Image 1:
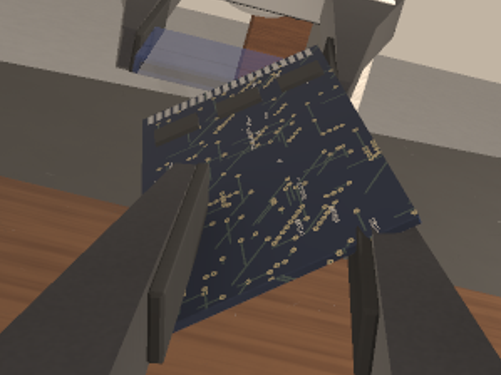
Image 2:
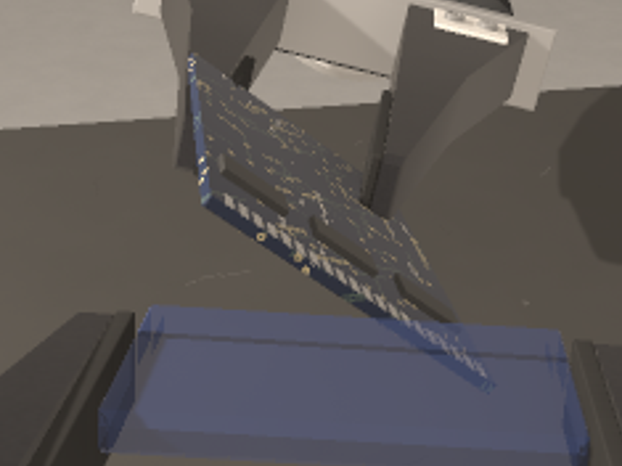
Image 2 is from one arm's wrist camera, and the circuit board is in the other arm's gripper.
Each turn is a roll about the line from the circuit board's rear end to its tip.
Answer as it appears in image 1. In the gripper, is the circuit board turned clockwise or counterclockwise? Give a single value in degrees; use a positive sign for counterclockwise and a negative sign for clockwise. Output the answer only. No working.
+25
